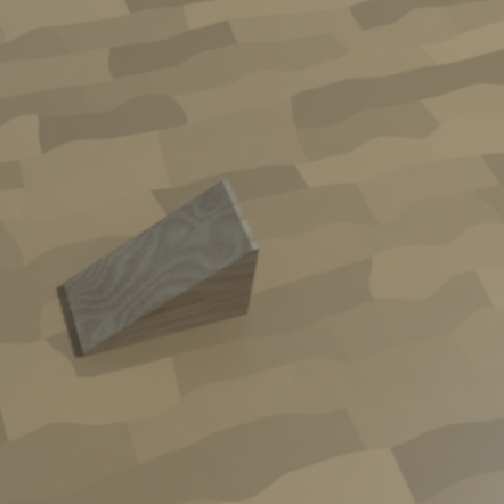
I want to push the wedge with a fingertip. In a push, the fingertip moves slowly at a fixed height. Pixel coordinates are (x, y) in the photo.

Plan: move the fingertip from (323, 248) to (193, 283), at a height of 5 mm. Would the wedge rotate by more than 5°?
No
